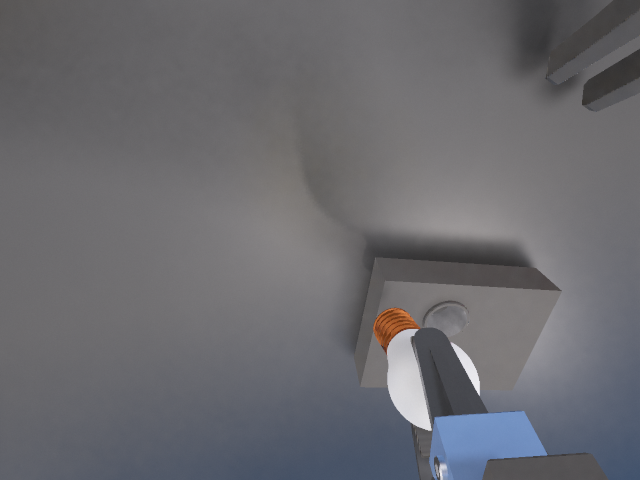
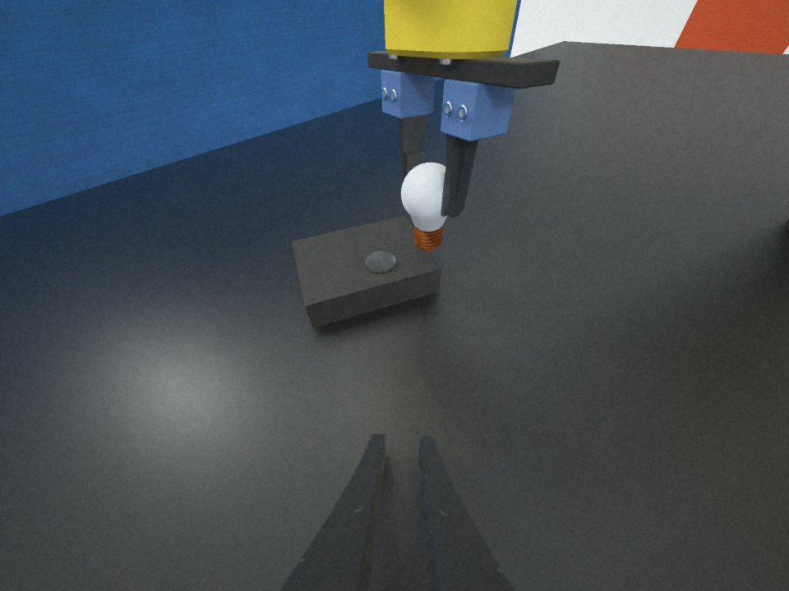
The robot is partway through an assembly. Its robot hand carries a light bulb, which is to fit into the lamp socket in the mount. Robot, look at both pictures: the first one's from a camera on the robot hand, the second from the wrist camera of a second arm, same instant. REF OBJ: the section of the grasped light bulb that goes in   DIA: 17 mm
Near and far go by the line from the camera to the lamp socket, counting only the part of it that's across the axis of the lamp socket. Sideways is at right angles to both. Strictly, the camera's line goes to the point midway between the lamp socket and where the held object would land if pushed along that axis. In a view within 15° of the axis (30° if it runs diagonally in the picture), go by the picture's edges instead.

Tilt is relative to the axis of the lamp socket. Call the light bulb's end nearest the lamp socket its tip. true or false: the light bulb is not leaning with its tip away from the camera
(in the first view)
false
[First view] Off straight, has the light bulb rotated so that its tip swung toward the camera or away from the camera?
Away from the camera
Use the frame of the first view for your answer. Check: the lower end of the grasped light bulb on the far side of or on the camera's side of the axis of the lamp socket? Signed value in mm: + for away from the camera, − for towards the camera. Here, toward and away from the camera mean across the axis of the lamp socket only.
-20
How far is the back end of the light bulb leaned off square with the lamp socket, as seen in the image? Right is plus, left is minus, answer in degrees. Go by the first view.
10°
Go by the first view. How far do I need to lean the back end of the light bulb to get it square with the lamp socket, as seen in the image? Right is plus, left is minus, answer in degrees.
-10°
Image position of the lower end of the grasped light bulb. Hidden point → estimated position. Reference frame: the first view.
[391, 324]
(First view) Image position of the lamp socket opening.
[446, 322]
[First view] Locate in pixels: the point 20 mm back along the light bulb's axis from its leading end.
[412, 353]
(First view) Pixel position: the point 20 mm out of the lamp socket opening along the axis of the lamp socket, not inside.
[465, 354]
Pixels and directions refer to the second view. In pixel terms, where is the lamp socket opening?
[380, 260]
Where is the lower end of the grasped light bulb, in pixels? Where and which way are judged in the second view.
[428, 241]
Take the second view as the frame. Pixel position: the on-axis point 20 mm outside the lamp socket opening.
[378, 233]
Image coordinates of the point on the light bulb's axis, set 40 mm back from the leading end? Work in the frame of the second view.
[429, 185]
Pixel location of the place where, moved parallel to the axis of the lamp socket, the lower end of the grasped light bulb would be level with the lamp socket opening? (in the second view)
[427, 253]
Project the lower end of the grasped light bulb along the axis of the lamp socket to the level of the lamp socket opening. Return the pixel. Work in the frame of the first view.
[386, 310]
